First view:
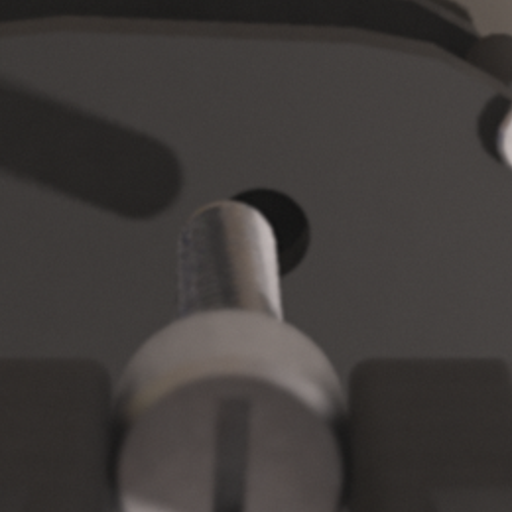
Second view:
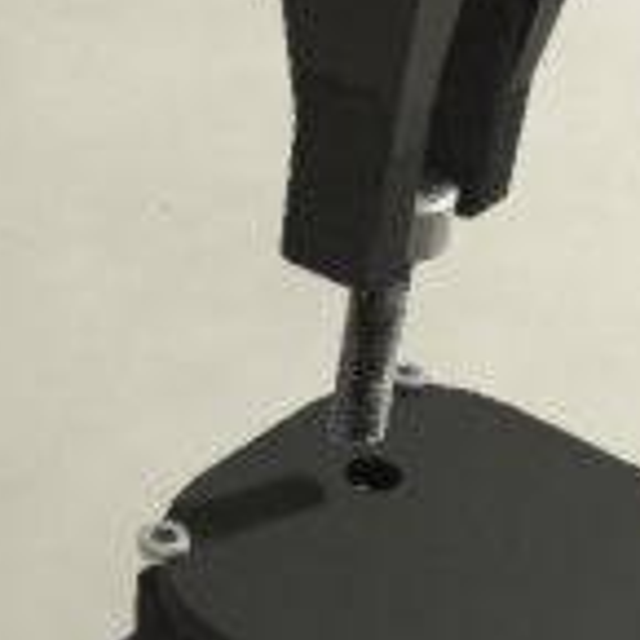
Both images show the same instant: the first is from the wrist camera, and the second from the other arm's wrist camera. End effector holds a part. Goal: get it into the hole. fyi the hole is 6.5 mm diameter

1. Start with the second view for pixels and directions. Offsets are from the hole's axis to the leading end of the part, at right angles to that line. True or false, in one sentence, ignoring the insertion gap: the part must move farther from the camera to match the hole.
True, it must move farther from the camera.
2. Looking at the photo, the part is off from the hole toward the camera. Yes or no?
Yes
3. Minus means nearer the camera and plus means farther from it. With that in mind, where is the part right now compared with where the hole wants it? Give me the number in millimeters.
-1.2 mm
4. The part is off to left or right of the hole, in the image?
Left
